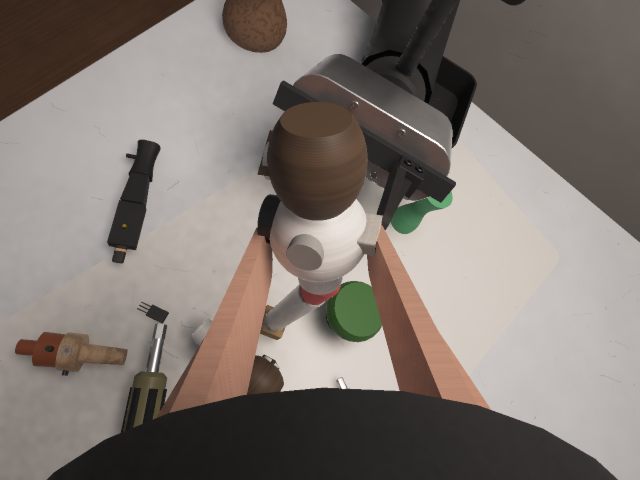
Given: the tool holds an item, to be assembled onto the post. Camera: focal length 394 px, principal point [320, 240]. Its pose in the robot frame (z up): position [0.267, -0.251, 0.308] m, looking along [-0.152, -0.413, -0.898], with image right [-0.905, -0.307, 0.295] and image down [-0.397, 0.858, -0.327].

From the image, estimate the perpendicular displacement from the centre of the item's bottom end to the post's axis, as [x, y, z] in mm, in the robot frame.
[-7.0, -5.1, 0.0]

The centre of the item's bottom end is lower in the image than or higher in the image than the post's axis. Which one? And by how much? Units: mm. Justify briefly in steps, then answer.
Leading end at [320, 277], post at [327, 281]
Gap along the axis ≈ 15.5 mm
Pushed straight on, it lands at [309, 285]
Its miss has a component of 5.6 px toward the bottom of the picture
Scale that way ≈ 2.18 px/mm
Offset = 5.6 / 2.18 = 2.6 mm
Final answer: lower, 2.6 mm

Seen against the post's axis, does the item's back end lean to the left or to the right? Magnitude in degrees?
left, 16°

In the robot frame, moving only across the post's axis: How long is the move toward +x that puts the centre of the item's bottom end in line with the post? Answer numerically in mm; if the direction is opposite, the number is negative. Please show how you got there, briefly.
Move to the right ≈ 8.2 mm, along [-0.95, -0.32, 0.00]
Move toward the bottom of the picture ≈ -2.5 mm, along [-0.32, 0.95, 0.00]
x: 8.2 × -0.95 + -2.5 × -0.32 = -7.0 mm
Final answer: -7.0

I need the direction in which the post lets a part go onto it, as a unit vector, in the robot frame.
[0.00, 0.00, -1.00]

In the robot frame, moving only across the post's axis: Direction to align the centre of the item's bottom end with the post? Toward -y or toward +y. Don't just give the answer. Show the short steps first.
Move to the right ≈ 8.2 mm, along [-0.95, -0.32, 0.00]
Move toward the bottom of the picture ≈ -2.5 mm, along [-0.32, 0.95, 0.00]
y: 8.2 × -0.32 + -2.5 × 0.95 = -5.0 mm
Final answer: -y

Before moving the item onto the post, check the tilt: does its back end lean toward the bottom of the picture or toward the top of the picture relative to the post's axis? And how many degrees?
up, 25°

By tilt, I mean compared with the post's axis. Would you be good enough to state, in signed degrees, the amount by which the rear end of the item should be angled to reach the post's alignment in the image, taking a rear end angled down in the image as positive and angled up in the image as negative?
+25°
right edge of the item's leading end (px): [342, 274]
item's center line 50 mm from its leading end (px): [317, 177]
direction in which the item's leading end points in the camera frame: [0.02, 0.70, 0.71]
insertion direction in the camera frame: [-0.29, 0.33, 0.90]
